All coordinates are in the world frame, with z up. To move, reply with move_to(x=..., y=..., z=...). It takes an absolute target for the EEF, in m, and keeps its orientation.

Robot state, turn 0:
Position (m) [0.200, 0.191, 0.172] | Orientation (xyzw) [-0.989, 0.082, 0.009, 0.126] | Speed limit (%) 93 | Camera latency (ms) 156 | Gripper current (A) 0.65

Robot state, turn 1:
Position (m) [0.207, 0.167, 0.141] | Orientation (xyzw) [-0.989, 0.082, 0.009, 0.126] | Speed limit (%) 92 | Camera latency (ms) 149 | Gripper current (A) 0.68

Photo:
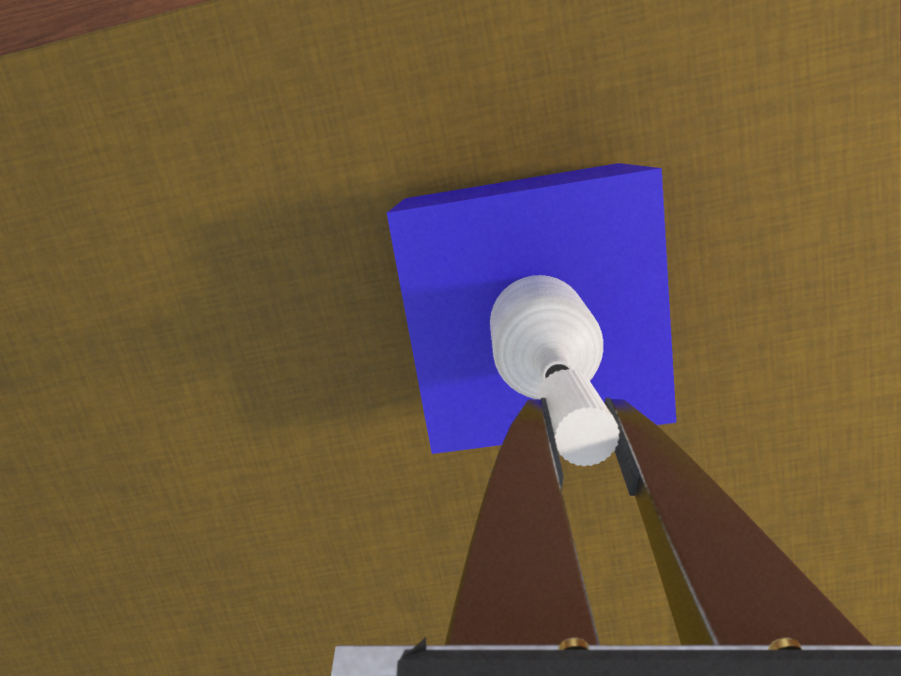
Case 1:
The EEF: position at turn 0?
[0.200, 0.191, 0.172]
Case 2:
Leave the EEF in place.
move_to(x=0.207, y=0.167, z=0.141)
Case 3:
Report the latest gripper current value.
0.68 A
